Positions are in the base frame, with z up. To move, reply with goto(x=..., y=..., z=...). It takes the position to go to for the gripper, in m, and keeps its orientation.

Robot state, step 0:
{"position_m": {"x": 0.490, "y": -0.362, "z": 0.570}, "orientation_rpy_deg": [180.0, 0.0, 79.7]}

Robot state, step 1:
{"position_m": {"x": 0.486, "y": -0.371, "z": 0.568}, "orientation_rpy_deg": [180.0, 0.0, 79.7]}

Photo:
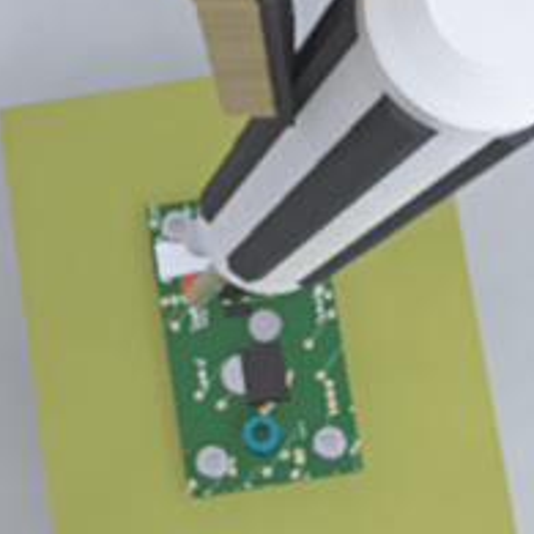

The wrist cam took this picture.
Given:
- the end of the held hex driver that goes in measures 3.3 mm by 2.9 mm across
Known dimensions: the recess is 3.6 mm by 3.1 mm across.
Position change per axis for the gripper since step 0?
{"x": -0.004, "y": -0.009, "z": -0.002}

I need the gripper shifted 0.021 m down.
goto(x=0.486, y=-0.371, z=0.547)
